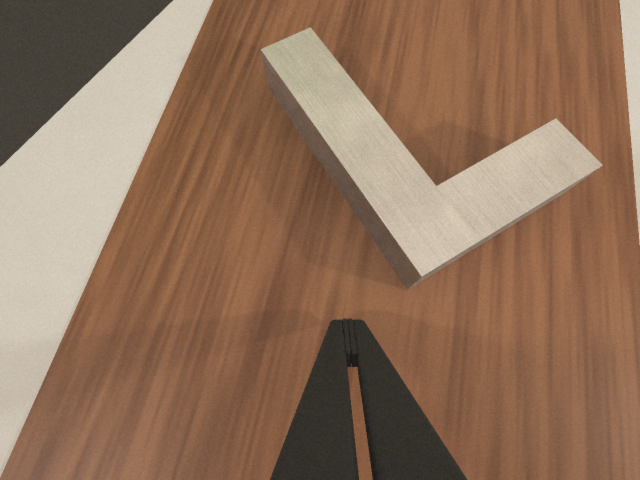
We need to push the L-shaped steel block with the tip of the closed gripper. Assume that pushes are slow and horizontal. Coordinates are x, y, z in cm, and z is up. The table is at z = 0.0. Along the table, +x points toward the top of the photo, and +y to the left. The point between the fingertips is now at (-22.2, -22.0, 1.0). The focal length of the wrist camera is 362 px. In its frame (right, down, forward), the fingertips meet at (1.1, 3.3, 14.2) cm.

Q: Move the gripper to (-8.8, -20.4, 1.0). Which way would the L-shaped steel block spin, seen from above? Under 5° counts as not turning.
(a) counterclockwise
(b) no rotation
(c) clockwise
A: c
